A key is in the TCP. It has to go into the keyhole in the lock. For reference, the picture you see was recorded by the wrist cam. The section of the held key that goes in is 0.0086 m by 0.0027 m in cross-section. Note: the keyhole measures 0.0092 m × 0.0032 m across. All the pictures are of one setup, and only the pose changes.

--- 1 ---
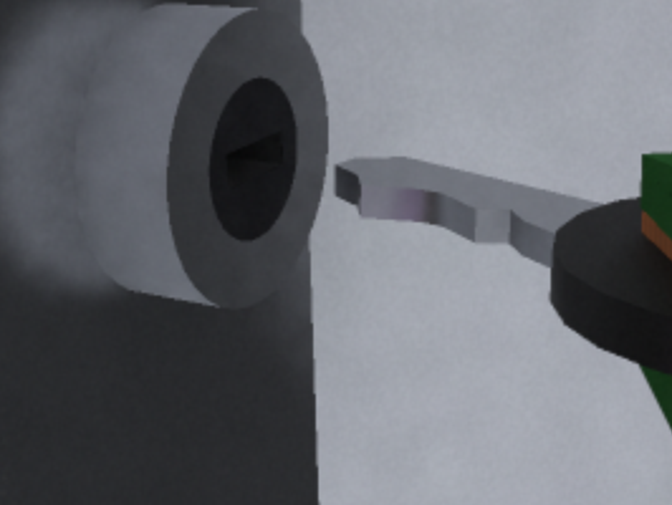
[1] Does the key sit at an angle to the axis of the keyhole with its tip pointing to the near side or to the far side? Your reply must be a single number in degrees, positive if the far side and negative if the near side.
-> 9.4

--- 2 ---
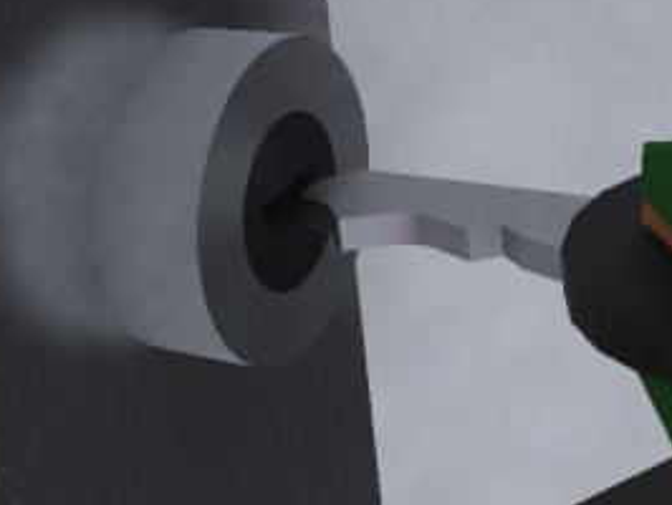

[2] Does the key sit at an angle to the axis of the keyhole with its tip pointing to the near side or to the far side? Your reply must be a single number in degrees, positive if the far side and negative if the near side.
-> 0.0

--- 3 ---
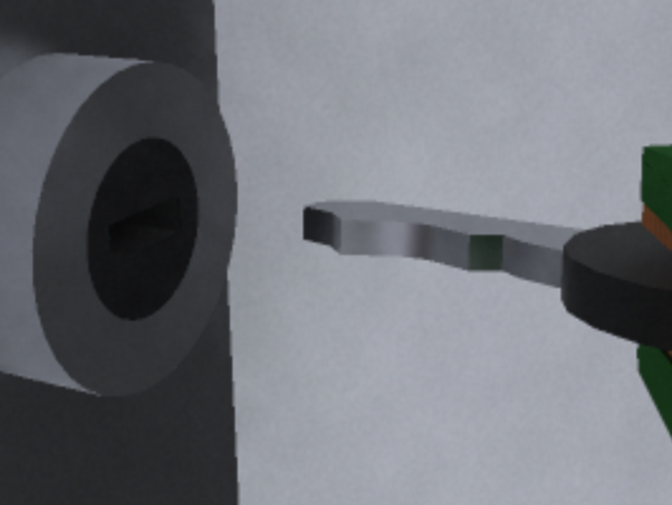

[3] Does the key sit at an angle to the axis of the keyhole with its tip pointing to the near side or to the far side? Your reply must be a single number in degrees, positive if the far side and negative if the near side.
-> 0.2

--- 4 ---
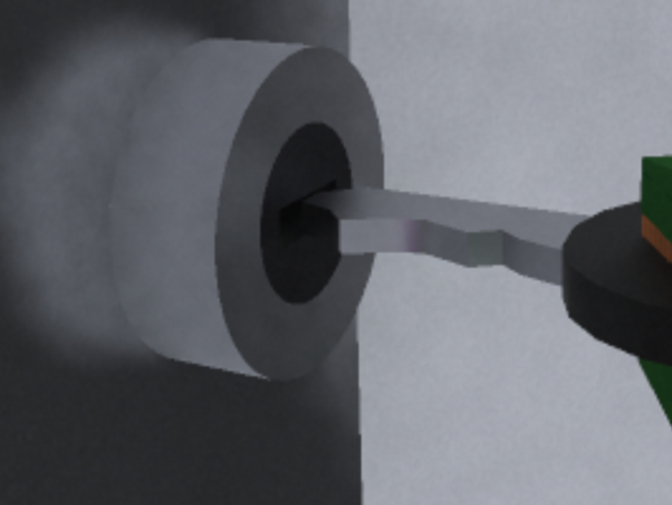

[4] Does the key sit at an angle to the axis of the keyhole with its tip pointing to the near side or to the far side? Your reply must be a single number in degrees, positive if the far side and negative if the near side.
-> 0.0

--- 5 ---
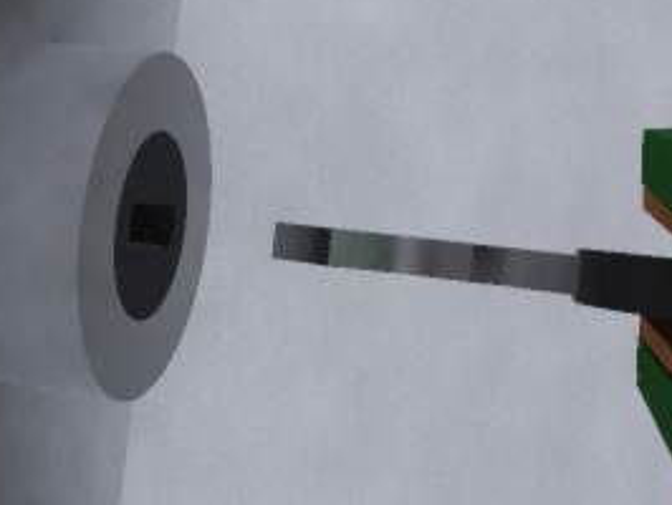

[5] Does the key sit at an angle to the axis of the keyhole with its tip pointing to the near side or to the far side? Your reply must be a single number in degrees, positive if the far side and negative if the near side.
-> 0.0

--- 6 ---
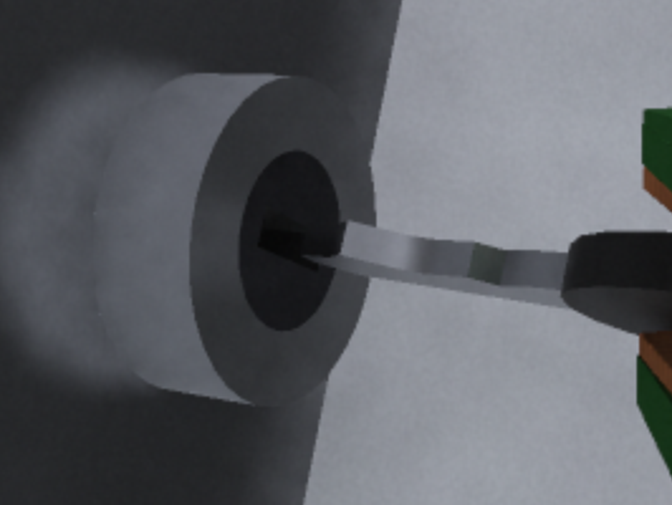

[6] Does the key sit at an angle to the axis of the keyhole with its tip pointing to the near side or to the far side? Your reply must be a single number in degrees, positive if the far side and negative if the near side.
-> -4.1

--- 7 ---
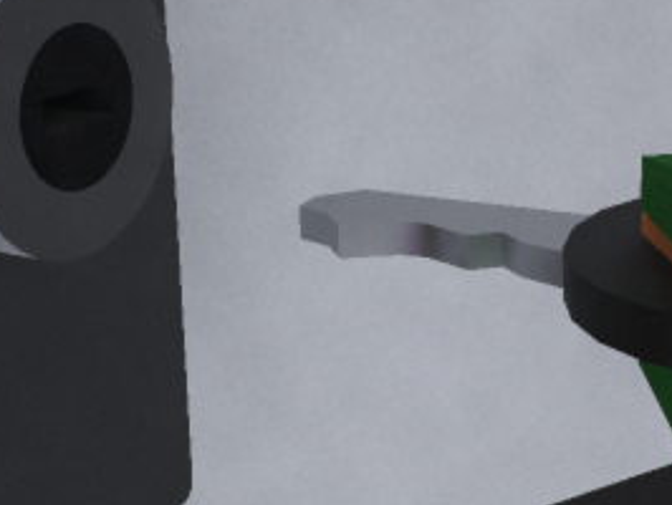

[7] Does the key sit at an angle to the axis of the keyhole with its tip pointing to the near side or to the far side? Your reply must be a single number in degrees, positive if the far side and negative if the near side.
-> -2.1

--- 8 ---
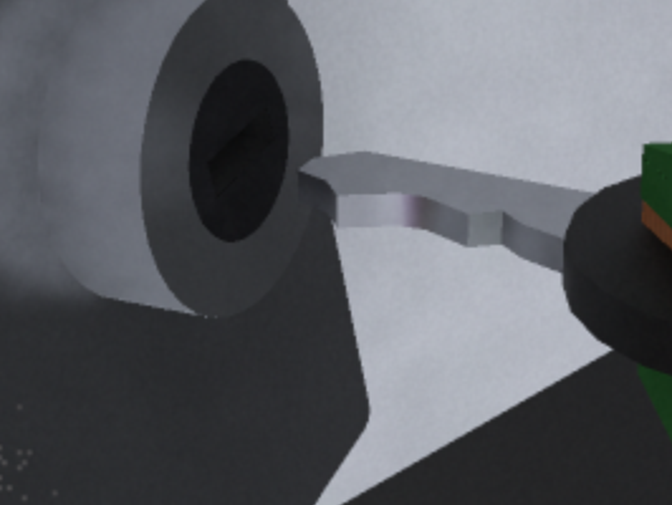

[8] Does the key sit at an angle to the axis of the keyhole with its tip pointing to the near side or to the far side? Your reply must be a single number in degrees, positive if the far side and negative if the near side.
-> -2.6
